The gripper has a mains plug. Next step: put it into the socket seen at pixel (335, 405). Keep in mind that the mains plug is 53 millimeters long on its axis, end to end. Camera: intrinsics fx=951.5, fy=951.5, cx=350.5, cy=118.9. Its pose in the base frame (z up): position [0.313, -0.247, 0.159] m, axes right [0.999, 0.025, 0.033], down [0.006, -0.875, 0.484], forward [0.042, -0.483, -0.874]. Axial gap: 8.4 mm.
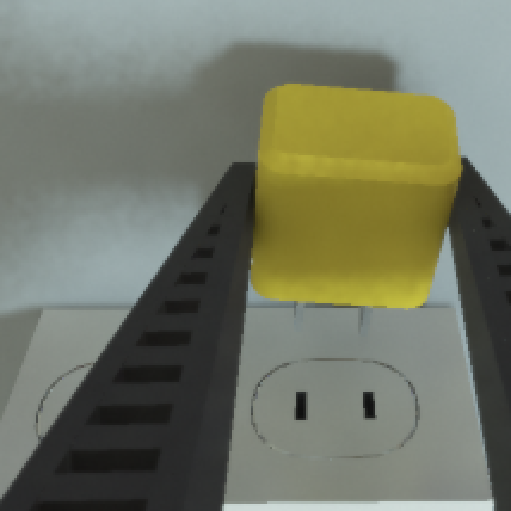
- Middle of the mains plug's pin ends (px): [330, 321]
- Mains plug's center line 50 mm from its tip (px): [360, 135]
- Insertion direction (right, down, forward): [-0.03, 0.88, 0.48]
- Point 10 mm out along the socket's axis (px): [336, 365]
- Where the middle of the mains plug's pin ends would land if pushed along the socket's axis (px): [329, 354]

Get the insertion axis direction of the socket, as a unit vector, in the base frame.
[0.00, -1.00, 0.00]

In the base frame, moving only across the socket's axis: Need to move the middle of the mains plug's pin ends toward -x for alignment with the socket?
No

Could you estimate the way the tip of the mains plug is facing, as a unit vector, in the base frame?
[-0.08, -0.97, -0.22]

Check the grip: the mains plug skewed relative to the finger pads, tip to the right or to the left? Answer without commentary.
Left

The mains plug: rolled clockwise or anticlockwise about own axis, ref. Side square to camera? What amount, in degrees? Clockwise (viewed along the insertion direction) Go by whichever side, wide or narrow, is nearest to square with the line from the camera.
Anticlockwise, 7°

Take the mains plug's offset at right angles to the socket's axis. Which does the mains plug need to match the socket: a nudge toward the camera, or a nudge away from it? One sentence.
It needs a nudge toward the camera.

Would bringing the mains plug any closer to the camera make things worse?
No

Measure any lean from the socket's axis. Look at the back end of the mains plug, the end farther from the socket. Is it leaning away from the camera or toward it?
Toward it

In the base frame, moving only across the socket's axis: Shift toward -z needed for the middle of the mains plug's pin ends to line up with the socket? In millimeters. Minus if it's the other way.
-14
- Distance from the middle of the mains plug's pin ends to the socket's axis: 14 mm
